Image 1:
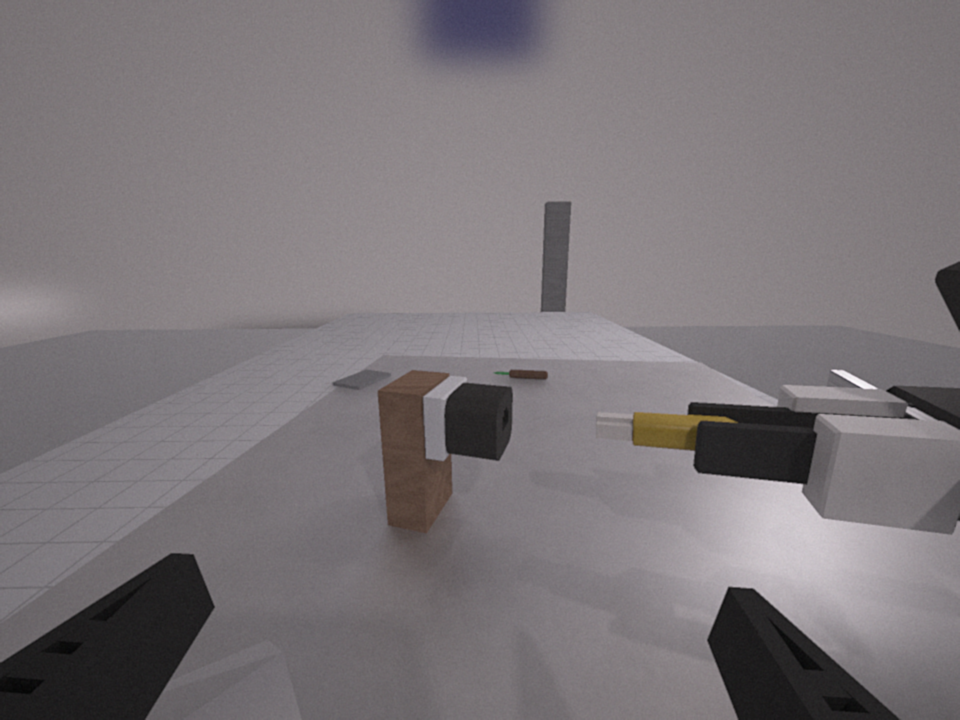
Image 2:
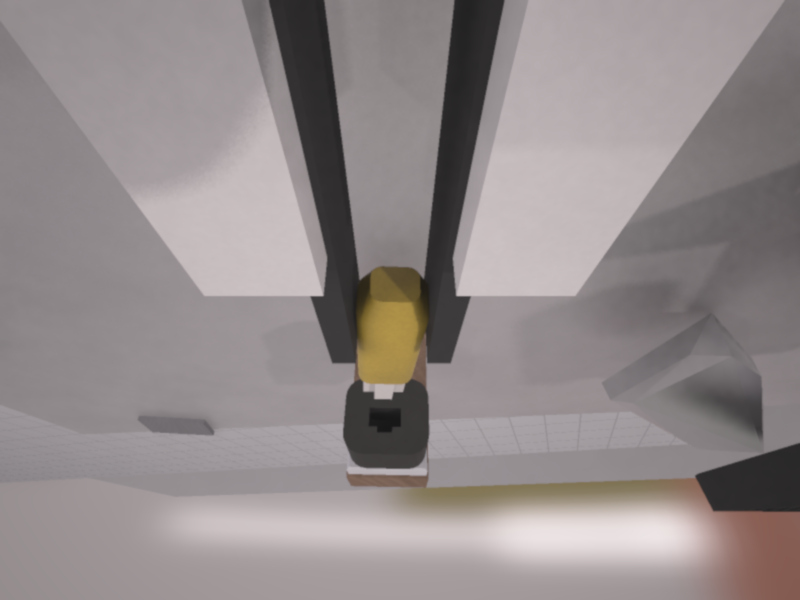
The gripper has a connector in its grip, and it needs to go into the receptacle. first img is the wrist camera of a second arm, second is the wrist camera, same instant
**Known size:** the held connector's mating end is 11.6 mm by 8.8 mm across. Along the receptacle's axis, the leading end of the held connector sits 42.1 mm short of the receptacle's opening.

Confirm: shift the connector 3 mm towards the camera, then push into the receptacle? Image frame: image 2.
No. That move goes the wrong way. Swing the connector's back end 4° left and 5° away from the camera, pivoting on its tip. Shift the connector 3 mm away from the camera. Then guide it straight in.
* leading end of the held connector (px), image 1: (597, 425)
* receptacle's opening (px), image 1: (505, 419)
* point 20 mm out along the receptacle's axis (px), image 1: (547, 424)
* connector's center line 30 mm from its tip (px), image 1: (671, 431)
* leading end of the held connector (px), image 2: (383, 381)
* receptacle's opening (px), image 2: (385, 417)
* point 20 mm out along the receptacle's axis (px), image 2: (383, 398)
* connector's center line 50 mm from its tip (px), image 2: (393, 299)
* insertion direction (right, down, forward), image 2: [0.01, 0.55, 0.84]
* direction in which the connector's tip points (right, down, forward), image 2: [-0.06, 0.48, 0.88]
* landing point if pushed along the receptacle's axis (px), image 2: (386, 424)
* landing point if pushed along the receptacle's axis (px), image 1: (505, 415)

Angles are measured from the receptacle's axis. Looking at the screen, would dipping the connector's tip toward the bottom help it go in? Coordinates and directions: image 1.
No

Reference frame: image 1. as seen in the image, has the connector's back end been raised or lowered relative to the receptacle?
it's been raised.
